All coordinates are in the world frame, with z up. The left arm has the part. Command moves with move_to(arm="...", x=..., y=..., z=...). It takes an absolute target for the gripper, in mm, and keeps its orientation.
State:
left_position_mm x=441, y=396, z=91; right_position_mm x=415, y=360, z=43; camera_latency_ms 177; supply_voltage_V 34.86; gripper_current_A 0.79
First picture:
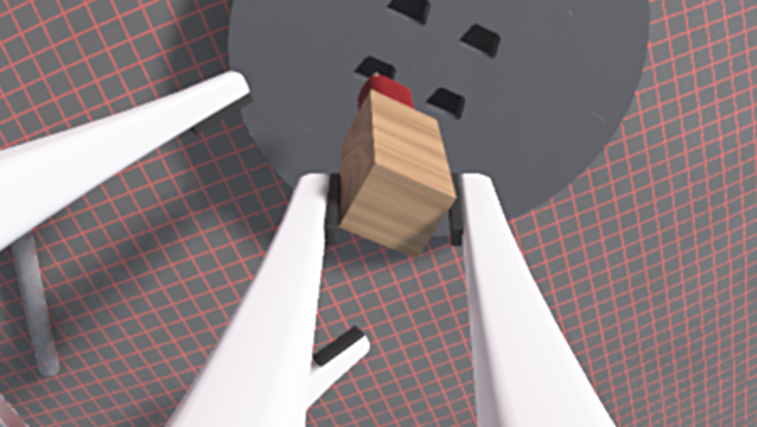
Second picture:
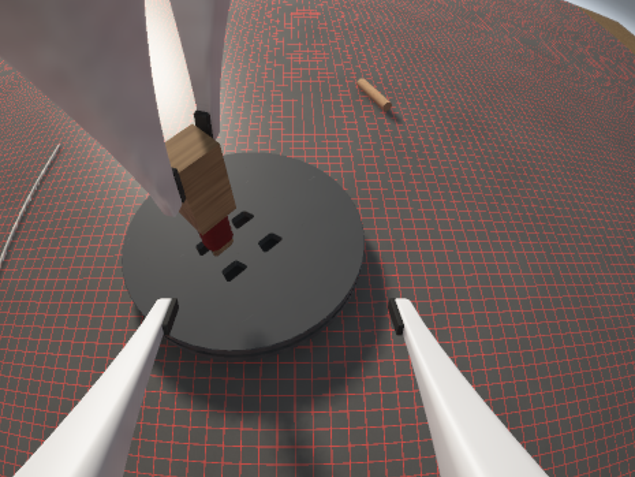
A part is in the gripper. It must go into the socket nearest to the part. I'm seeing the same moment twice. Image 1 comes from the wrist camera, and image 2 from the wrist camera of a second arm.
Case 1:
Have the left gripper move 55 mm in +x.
move_to(arm="left", x=496, y=396, z=91)
